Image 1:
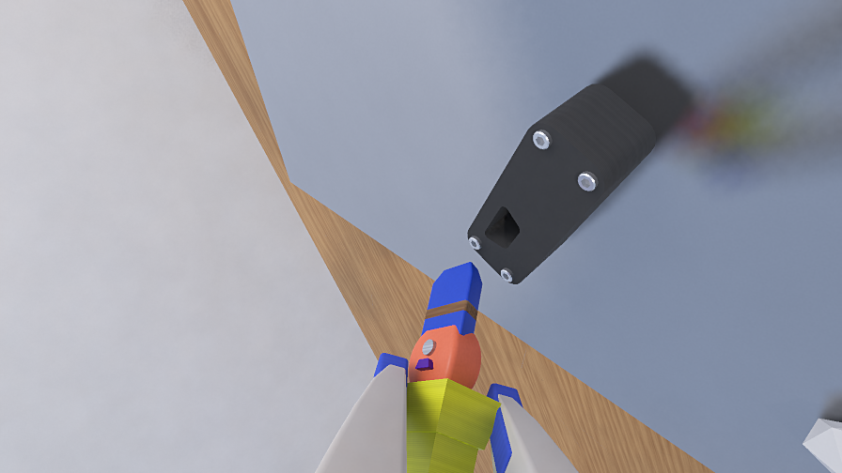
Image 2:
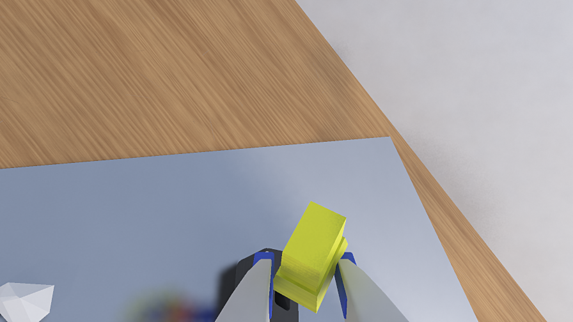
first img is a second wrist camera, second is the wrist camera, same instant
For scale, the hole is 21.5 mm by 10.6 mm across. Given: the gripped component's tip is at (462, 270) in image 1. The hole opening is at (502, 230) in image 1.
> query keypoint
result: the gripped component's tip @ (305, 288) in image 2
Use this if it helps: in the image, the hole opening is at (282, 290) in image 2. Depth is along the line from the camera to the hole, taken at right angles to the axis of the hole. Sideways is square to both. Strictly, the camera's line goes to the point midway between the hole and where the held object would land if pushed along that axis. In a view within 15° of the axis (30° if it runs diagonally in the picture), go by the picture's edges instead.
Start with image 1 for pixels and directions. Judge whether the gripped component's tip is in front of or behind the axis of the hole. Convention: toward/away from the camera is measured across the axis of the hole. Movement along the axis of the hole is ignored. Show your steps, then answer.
Image 1: tip at (462, 270), hole at (502, 230)
Image 2: tip at (305, 288), hole at (282, 290)
Let g be the gap along the axis, d the offset away from image 1's camera, and s the offset downward in image 1
s ≈ 1.8 mm
In image 1 it looks 18.6 mm out along the axis: 0.82 g + 0.57 d = 18.6
In image 2 it looks 2.3 mm across the axis (down is positive): -0.88 d - 0.48 s = 2.3
Solving: g = 25.2 mm, d = -3.6 mm
Answer: in front
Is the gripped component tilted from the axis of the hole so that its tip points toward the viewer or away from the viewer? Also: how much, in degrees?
away, 4°
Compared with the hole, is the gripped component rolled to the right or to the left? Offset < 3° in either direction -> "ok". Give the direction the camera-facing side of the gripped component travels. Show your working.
Across its tip, its midline runs from (456, 266) to (469, 273)
Matched to the hole, that would run from (454, 267) to (471, 272)
So it's rolled about 28° to the right
Answer: right
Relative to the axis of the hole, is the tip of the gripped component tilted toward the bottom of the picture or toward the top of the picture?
up
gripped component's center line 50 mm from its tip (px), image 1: (432, 423)
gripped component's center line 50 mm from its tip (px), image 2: (310, 259)
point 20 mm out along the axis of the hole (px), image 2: (302, 284)
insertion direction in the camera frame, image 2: [-0.56, 0.43, 0.71]
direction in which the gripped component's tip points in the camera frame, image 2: [0.00, 0.54, 0.84]
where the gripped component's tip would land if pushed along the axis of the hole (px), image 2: (279, 296)
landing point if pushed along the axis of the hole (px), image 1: (510, 230)
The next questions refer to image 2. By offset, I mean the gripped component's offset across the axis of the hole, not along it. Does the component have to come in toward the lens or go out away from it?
out
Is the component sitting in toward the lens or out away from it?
in
